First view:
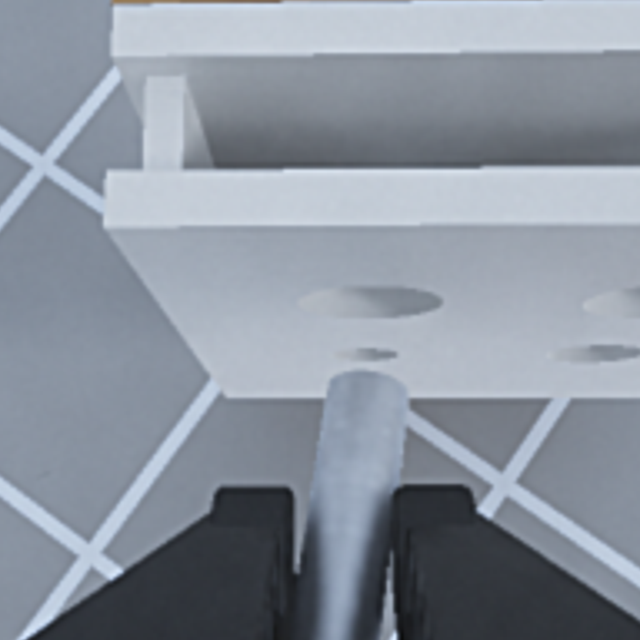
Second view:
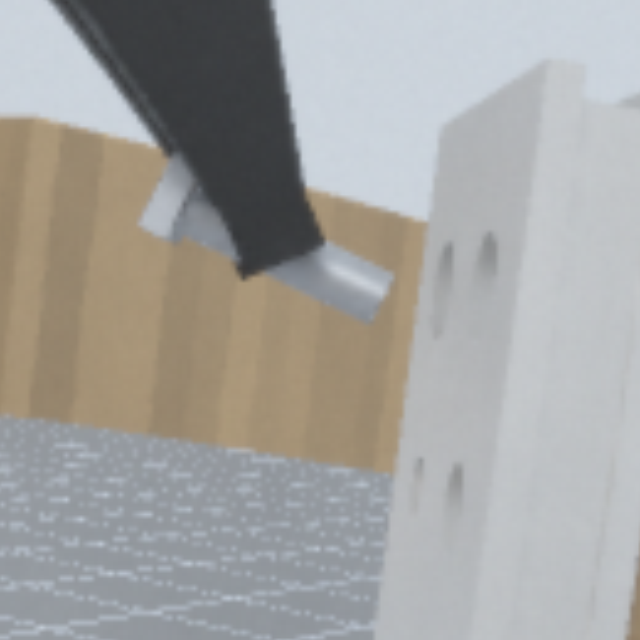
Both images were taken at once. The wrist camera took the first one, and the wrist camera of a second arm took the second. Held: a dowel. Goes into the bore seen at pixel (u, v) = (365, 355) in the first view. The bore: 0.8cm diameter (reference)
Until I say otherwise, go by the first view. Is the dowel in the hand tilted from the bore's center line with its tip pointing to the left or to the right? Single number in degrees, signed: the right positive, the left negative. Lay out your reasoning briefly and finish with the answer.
Tip at (368, 390)
20 mm back along its center line: (339, 597)
If it were straight, that would be at (370, 610)
The difference has a component of 30.4 px to the left
At about 11.51 px/mm, that's 30.4 / 11.51 = 2.6 mm
Its back end leans asin(2.6 / 20) = 7° that way, so its tip points to the right
Answer: 7
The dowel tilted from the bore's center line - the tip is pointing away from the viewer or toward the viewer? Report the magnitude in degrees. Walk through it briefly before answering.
If it were straight, the dowel would be seen about 81° from end-on
It's seen about 62° from end-on
Its back end leans 81 - 62 = 19° toward the viewer, so its tip points away from the viewer
Answer: 19° away
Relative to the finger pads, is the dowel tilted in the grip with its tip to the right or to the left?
right
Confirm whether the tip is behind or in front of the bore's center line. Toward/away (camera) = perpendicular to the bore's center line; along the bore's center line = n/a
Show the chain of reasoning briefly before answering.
The first view: tip at (368, 390), bore at (365, 355)
The second view: tip at (382, 299), bore at (416, 485)
Let g be the gap along the axis, d the offset away from the first view's camera, and s the offset to the right in the first view
s ≈ 0.3 mm
In the first view it looks 3.3 mm out along the axis: 0.98 g + 0.18 d = 3.3
In the second view it looks -24.3 mm across the axis (down is positive): 1.0 d + 0.06 s = -24.3
Solving: g = 7.8 mm, d = -24.3 mm
Answer: in front
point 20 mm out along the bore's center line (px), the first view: (366, 529)
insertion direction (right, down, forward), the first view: [0.00, -0.97, 0.22]
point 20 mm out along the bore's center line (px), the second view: (270, 469)
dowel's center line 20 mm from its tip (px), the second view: (248, 234)
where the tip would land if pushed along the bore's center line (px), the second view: (440, 307)
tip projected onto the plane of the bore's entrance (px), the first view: (367, 309)
